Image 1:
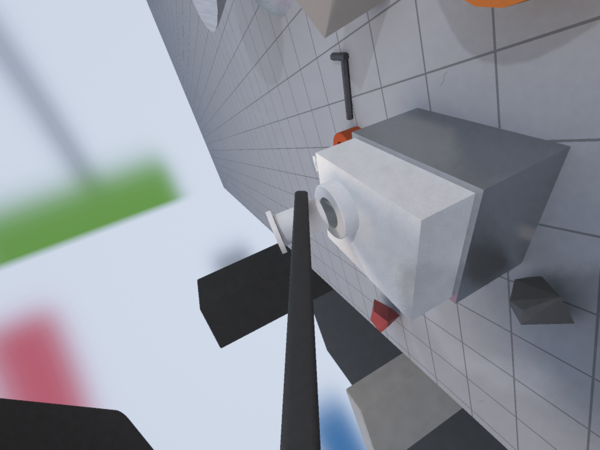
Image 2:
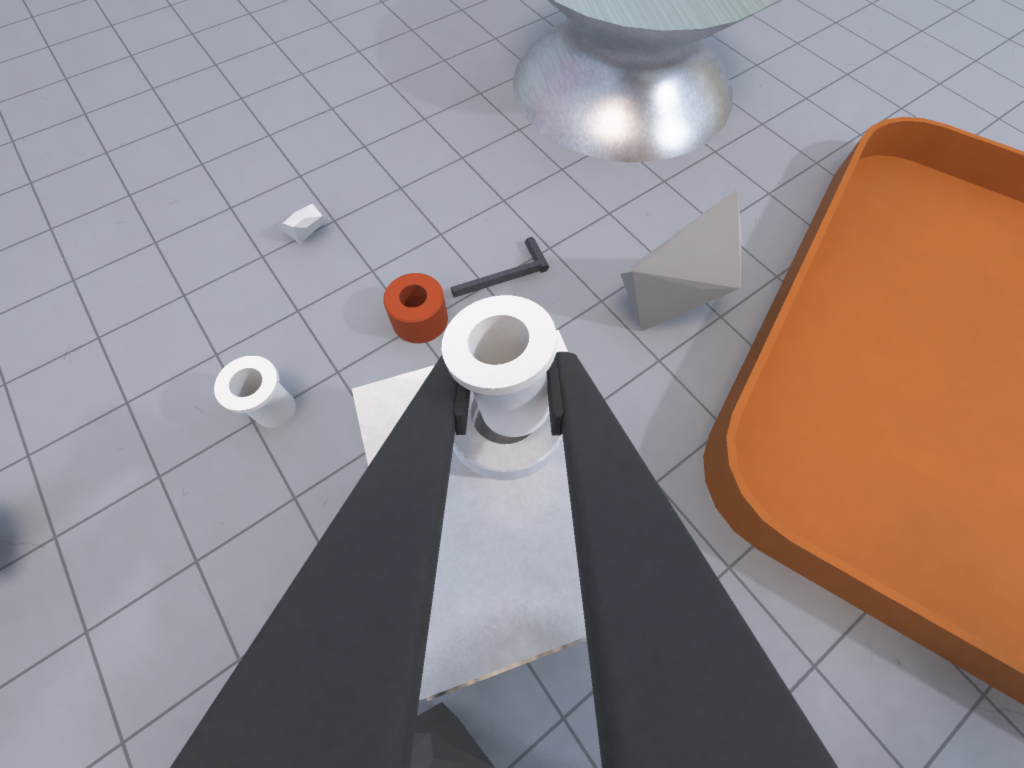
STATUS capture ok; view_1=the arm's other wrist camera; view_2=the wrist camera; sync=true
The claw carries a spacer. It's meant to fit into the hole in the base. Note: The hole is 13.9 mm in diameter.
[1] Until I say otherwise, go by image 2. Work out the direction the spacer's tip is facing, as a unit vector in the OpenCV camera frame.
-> [0.13, 0.53, 0.84]
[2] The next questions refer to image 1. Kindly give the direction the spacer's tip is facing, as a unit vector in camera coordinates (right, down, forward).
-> [0.92, -0.38, 0.07]
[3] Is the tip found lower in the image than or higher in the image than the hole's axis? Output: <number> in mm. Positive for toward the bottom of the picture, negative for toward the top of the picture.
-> -0.9
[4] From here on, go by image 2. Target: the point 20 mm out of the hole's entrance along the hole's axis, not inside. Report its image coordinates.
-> (504, 364)
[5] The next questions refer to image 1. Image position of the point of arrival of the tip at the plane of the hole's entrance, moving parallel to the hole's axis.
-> (329, 210)
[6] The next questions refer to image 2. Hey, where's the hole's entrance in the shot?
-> (505, 411)
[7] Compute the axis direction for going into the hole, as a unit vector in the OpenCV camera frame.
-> [-0.01, 0.43, 0.90]
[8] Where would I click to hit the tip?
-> (515, 405)
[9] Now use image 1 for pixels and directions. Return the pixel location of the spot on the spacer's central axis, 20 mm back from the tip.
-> (277, 231)
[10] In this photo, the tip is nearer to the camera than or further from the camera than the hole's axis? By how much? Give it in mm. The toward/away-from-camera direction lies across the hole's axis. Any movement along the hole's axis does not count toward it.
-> nearer, 1.8 mm
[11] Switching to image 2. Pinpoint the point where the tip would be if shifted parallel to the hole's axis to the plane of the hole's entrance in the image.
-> (515, 412)
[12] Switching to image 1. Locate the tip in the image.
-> (322, 213)
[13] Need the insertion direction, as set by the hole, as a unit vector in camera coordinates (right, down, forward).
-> [0.88, -0.39, 0.25]
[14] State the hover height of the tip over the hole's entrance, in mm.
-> 3.4 mm
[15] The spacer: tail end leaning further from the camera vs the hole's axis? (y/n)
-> yes
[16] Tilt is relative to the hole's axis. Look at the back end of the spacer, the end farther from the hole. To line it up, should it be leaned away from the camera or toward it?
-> Toward it
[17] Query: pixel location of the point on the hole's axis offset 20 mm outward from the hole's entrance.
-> (285, 231)
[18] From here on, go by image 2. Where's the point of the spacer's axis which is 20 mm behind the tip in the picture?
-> (499, 343)
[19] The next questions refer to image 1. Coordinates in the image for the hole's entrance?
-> (328, 212)
